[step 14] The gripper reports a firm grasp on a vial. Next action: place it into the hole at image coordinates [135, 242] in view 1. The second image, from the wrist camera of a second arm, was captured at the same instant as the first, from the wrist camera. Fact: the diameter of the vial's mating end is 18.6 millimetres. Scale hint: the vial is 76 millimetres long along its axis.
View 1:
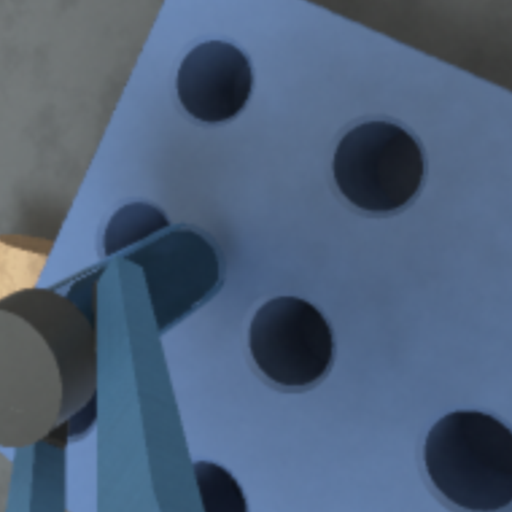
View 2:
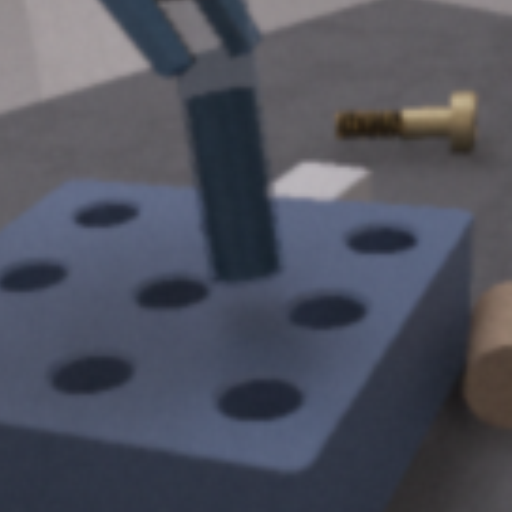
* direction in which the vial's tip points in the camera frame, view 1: [0.48, -0.09, 0.87]
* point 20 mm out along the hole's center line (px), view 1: [91, 246]
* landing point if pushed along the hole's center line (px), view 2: [251, 310]
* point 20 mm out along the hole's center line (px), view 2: [323, 230]
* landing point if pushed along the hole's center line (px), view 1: [206, 261]

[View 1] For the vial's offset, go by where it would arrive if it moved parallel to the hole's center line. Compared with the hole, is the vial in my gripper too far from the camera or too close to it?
It's too close to the camera.

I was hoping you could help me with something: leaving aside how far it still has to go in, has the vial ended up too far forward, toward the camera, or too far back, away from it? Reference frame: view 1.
forward
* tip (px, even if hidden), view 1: [188, 263]
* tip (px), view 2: [248, 276]

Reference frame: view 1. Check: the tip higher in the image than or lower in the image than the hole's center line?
lower
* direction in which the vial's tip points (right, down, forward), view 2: [0.16, 0.88, 0.44]
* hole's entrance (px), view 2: [327, 308]

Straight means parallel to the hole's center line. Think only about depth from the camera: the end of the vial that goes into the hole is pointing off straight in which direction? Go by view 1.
Away from the camera

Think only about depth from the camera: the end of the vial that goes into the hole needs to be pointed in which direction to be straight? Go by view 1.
Toward the camera
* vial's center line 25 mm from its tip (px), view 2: [232, 171]

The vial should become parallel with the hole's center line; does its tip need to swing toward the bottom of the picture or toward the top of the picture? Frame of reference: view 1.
down

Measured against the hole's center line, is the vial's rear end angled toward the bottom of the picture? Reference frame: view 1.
yes
